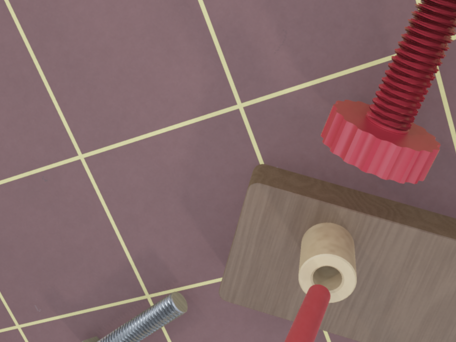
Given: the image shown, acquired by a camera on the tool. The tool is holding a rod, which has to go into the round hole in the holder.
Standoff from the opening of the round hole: 3 mm
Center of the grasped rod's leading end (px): x=319, y=294
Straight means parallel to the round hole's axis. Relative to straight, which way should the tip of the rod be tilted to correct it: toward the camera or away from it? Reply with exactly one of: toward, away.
toward
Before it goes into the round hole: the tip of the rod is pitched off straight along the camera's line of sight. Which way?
Away from the lens
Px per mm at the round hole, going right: 4.0
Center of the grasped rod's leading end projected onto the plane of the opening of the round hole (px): x=319, y=288
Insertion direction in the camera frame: [0.17, -0.37, 0.91]
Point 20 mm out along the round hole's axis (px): x=326, y=329
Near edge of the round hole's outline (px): x=327, y=267
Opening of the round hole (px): x=327, y=279
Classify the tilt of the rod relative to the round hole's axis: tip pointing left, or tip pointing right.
Right
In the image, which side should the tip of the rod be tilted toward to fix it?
Left
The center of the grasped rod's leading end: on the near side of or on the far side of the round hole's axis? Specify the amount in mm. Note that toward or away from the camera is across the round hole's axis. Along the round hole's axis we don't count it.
Far side, 3 mm
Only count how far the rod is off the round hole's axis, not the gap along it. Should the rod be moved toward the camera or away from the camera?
toward the camera
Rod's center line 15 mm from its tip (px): x=306, y=325
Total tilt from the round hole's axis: 12.1 degrees
